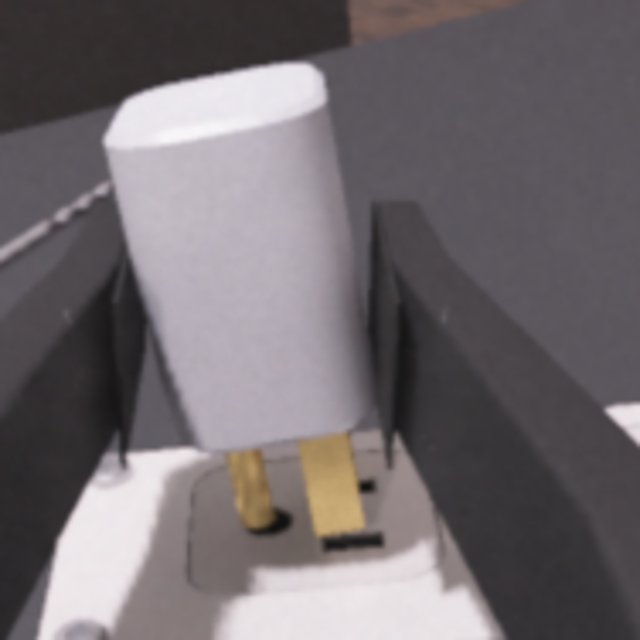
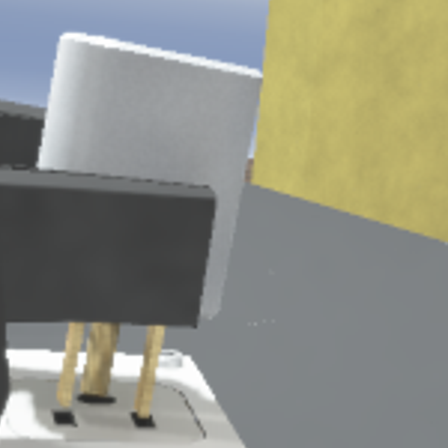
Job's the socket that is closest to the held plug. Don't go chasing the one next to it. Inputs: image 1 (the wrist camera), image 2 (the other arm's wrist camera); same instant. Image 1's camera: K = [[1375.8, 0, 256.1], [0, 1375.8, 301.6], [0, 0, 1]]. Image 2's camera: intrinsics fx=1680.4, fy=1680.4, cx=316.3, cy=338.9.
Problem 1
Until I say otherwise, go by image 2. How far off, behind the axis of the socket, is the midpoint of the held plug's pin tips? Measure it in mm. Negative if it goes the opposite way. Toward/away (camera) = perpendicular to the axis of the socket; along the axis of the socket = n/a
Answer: 1.3
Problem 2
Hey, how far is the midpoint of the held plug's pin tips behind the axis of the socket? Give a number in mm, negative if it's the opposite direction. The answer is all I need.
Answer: 1.3
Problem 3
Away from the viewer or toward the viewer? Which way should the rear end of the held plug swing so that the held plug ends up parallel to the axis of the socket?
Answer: toward
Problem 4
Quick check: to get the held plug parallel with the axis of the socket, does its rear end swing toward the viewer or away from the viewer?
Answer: toward
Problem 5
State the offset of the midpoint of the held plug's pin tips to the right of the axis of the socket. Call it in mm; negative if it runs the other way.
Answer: -0.5
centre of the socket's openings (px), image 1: [312, 517]
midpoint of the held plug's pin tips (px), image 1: [301, 514]
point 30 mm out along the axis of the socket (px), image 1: [289, 321]
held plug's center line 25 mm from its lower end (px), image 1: [266, 345]
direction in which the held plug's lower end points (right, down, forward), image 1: [0.19, 0.93, 0.32]
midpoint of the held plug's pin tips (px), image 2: [97, 402]
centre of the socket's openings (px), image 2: [100, 409]
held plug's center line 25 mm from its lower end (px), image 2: [125, 252]
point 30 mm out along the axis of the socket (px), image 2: [114, 229]
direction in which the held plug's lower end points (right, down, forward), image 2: [-0.19, 0.97, 0.14]
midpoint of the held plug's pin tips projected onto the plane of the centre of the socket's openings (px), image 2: [97, 407]
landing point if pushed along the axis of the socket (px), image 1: [302, 520]
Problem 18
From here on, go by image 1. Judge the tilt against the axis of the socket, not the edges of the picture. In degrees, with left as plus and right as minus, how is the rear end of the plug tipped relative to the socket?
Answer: +4.4°
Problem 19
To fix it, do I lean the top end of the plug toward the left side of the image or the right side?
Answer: Right side
